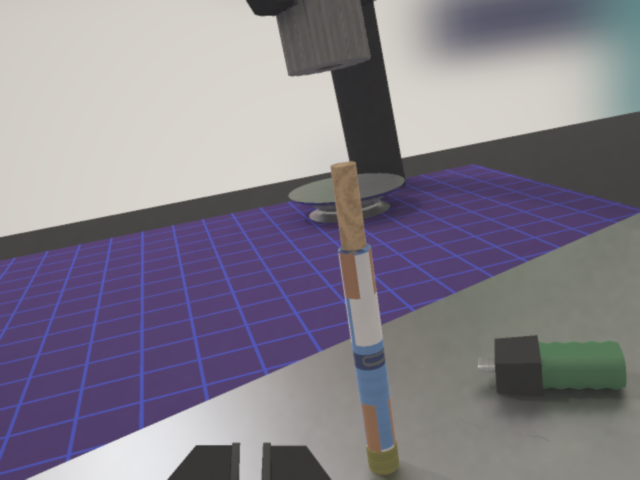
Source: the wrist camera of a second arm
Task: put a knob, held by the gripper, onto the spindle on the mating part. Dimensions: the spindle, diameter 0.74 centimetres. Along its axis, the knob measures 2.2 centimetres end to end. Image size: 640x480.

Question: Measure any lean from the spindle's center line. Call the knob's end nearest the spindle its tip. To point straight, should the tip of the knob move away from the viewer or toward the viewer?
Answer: away

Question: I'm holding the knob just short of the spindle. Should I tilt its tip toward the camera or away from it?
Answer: Away from the camera.
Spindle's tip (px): [342, 164]
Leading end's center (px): [329, 67]
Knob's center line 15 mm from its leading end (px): [318, 11]
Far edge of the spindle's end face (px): [342, 162]
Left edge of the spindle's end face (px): [330, 166]
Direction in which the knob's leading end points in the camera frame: [0.20, 0.97, 0.16]
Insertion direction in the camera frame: [0.15, 0.95, 0.28]
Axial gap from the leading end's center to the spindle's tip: 27 mm
